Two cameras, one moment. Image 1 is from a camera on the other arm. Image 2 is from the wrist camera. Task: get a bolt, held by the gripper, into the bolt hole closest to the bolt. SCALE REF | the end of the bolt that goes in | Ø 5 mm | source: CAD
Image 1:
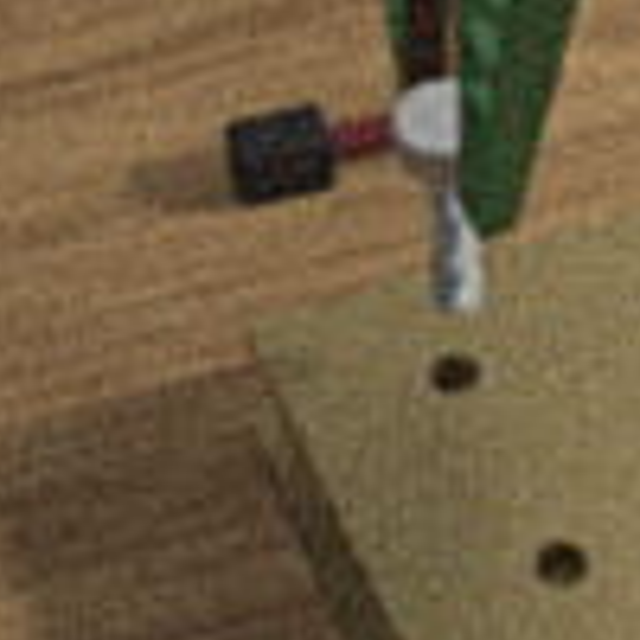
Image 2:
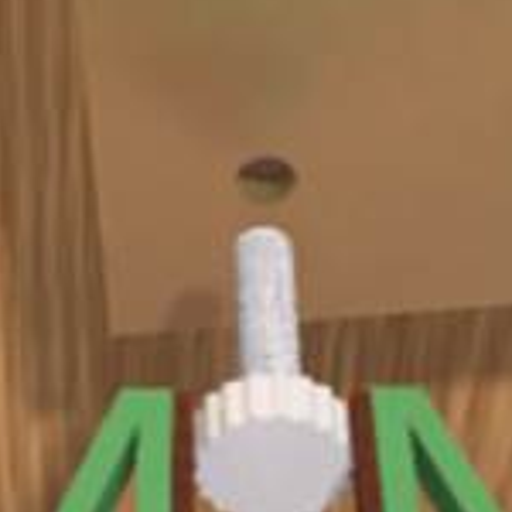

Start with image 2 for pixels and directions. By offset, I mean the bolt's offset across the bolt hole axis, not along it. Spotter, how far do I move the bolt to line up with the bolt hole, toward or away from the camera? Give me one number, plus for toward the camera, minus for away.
-0.9 mm
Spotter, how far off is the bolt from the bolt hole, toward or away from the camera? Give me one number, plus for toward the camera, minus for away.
+0.9 mm
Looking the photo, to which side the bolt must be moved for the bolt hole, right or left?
Right
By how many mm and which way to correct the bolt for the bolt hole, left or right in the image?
1.0 mm right
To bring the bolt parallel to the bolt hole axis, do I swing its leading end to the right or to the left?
Left
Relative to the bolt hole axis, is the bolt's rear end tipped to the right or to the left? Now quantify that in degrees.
Left, 3°
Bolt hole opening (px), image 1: (453, 373)
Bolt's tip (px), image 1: (456, 299)
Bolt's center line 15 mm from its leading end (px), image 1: (453, 186)
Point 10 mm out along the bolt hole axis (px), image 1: (453, 304)
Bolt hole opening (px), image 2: (265, 181)
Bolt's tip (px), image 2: (262, 248)
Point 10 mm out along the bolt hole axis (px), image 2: (276, 260)
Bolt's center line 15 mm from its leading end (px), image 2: (269, 382)
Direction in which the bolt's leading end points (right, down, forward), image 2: [0.00, -0.54, 0.84]
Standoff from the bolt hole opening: 9.3 mm
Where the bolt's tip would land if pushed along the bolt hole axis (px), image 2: (253, 175)
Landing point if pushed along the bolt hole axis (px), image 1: (456, 364)
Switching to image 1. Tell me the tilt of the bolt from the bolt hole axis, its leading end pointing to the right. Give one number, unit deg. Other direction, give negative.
1
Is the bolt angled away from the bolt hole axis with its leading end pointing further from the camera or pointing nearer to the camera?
Nearer
